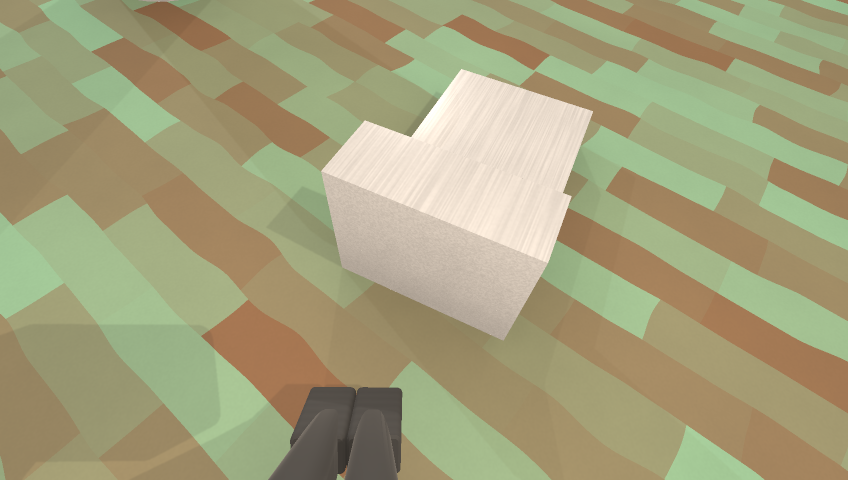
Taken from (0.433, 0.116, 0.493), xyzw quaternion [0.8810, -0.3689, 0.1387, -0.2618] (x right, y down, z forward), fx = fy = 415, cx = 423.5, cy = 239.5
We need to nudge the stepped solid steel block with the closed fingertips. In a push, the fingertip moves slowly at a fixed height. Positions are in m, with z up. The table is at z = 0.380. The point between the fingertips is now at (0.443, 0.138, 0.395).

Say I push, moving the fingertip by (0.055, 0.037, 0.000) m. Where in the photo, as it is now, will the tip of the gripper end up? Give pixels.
(412, 187)

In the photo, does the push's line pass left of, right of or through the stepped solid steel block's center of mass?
Left of it

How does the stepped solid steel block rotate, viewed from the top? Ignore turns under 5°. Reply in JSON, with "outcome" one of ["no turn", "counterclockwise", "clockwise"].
{"outcome": "clockwise"}
